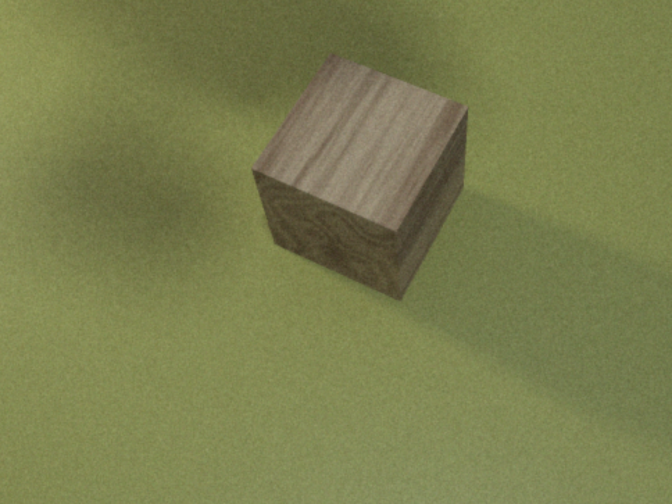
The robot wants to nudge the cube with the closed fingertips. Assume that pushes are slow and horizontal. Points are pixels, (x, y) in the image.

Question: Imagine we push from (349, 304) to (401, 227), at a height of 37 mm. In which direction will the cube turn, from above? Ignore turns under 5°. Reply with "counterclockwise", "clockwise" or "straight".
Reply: counterclockwise
